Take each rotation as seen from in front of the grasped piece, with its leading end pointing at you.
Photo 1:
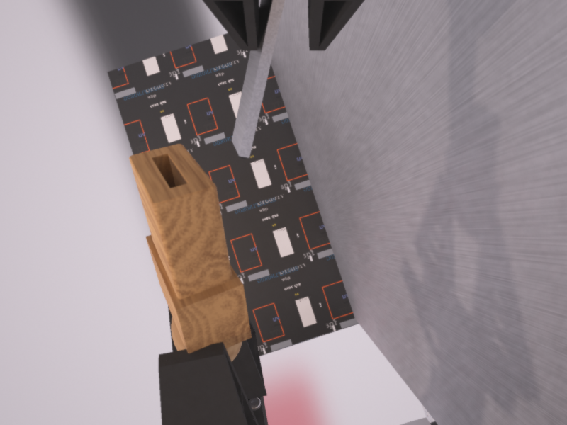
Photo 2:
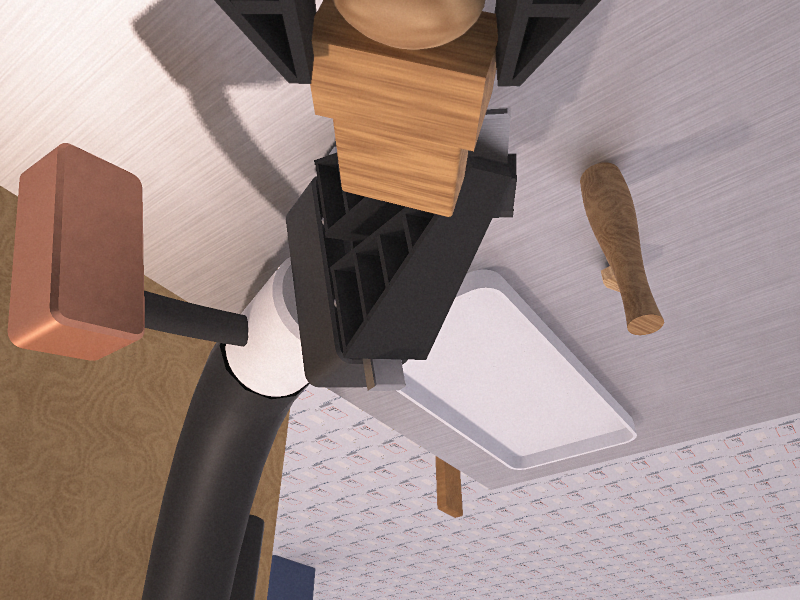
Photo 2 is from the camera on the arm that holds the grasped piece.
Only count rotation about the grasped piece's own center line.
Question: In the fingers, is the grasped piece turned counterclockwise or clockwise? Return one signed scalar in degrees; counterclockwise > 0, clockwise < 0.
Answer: +16.0
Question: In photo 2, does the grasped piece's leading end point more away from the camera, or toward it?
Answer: away
